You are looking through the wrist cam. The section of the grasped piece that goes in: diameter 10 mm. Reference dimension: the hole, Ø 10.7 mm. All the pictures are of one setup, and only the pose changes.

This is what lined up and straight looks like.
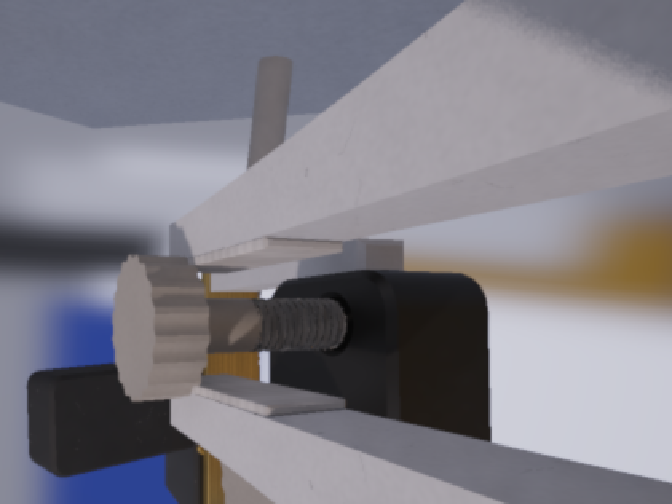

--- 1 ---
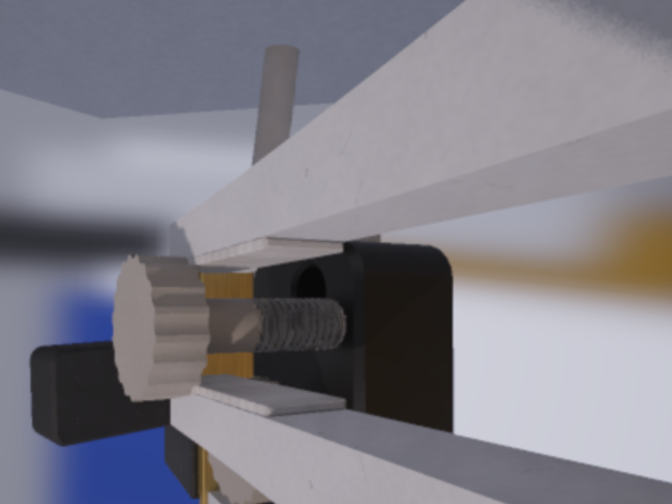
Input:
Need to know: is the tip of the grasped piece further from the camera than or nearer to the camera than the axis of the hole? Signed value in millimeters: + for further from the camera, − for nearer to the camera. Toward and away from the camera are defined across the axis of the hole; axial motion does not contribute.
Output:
-7.8
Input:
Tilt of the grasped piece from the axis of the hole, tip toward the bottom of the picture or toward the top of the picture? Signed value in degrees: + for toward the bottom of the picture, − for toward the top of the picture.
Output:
0
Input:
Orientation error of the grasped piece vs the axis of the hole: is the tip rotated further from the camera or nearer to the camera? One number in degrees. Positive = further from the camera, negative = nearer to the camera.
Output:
1
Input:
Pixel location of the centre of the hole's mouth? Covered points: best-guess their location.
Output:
(307, 292)
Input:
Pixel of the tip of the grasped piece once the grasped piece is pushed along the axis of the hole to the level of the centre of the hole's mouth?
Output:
(331, 323)

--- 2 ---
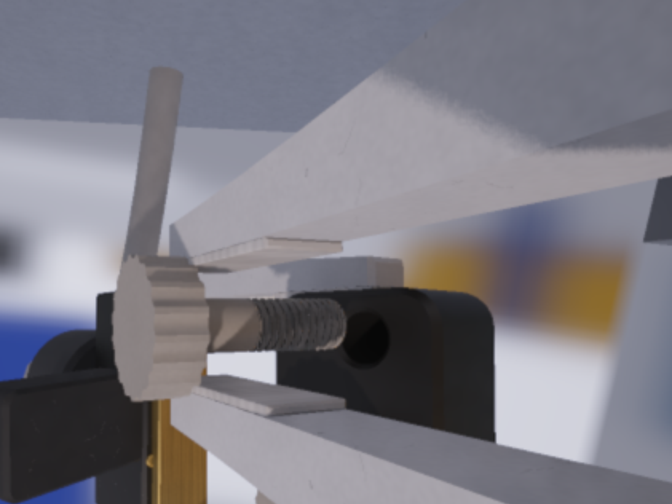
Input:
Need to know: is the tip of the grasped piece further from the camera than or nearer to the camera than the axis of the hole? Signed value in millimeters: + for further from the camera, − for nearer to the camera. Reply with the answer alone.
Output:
1.6
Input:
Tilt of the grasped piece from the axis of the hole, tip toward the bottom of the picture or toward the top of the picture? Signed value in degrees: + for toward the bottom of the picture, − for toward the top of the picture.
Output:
0
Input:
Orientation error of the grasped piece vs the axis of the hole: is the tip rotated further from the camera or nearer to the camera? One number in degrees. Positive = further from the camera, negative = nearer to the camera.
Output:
-15
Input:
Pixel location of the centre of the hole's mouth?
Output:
(361, 338)
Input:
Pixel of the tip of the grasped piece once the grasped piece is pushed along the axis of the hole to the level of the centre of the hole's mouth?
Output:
(353, 323)

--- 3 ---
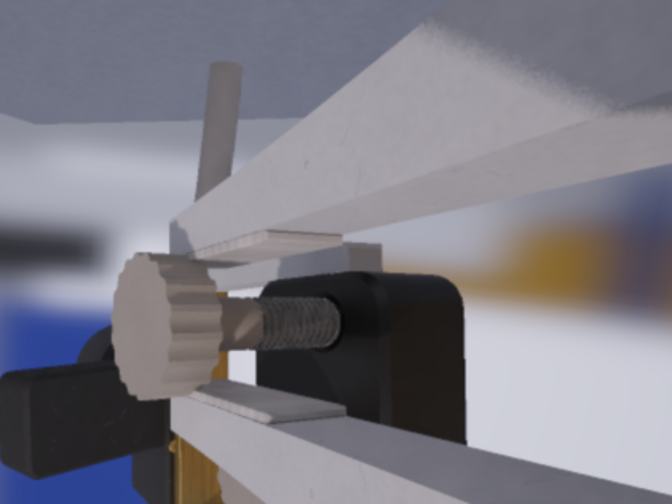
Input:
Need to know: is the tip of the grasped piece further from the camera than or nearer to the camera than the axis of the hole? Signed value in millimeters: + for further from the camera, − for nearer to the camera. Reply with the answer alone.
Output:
-1.9
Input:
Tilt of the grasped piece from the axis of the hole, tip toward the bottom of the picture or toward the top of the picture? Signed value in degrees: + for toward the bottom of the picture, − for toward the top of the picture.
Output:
0
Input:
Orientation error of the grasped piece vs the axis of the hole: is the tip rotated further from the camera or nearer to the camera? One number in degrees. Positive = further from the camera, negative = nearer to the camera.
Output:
0
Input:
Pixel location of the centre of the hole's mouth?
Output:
(321, 322)
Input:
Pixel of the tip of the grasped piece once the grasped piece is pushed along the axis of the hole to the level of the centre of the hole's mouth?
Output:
(328, 322)

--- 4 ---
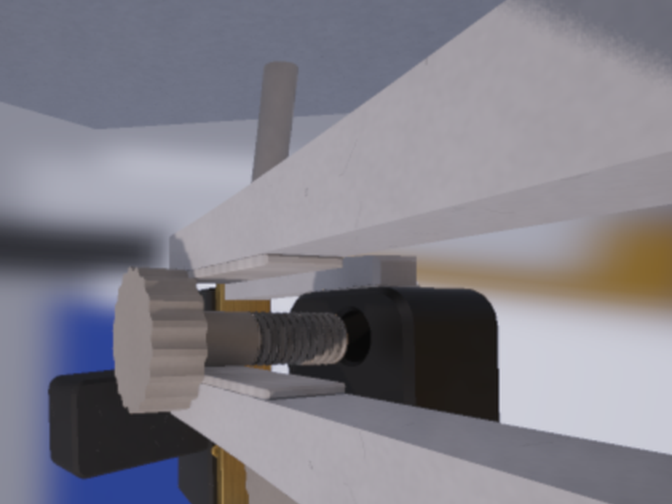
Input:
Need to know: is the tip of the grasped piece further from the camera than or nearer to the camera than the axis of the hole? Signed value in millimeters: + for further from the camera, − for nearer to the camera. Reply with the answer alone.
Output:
-4.4
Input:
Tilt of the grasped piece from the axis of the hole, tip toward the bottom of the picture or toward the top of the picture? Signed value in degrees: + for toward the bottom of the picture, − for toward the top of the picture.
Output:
1
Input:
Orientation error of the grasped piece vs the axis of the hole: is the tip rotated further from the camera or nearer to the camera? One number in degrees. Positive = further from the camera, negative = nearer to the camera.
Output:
-1
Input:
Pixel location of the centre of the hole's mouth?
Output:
(349, 336)
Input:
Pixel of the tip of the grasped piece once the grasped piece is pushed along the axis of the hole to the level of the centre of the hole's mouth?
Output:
(364, 337)

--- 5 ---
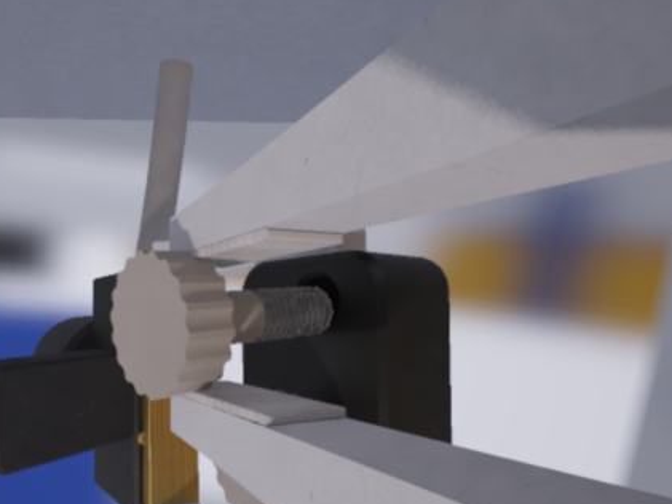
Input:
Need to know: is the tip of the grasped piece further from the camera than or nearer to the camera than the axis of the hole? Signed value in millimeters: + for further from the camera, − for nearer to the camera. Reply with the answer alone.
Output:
-0.1
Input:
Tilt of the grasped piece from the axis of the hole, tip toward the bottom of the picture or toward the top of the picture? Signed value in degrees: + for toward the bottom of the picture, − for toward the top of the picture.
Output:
-3
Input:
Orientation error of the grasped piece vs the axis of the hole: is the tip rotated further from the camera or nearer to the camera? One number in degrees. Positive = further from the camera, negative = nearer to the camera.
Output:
0
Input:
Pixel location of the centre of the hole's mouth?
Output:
(315, 302)
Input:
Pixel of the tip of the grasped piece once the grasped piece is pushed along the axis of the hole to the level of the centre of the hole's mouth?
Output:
(315, 310)

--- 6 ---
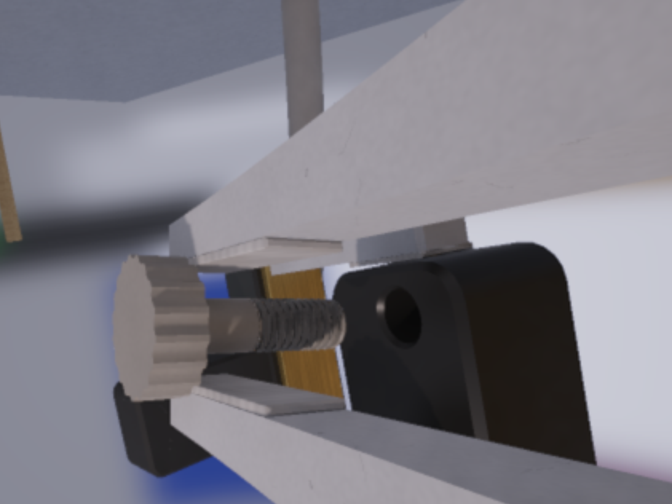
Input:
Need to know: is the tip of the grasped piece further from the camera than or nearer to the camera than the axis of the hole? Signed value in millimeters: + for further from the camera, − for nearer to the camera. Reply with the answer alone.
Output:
3.8
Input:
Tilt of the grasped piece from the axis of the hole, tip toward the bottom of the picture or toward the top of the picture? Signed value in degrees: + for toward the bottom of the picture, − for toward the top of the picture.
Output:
10
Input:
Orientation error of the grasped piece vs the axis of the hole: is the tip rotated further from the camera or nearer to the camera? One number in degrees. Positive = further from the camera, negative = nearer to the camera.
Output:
9
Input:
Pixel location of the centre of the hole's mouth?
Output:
(398, 317)
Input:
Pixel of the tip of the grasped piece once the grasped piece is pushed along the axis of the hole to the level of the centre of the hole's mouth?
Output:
(383, 311)

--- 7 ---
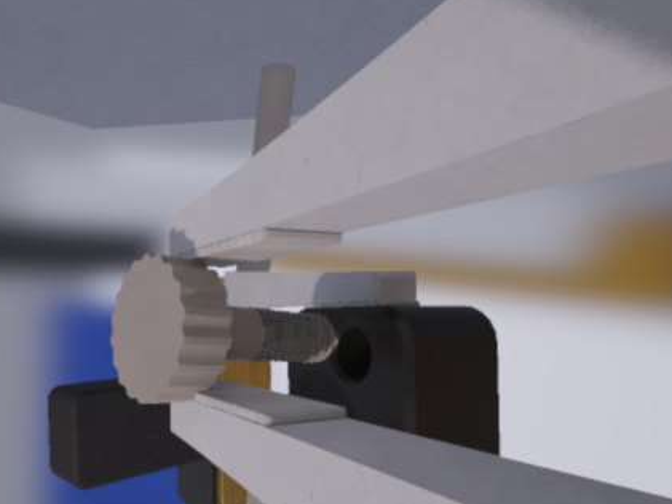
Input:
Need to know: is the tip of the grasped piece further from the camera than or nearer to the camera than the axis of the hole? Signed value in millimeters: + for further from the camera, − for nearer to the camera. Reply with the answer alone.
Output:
0.6
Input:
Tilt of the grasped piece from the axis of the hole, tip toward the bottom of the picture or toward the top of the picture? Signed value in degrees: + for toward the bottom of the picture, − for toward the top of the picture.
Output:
3
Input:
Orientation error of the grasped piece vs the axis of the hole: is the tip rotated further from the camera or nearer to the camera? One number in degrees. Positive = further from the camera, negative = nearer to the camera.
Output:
11
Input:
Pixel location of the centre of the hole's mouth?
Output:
(349, 354)
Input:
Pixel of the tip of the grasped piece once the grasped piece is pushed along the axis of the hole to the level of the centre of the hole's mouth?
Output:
(346, 337)
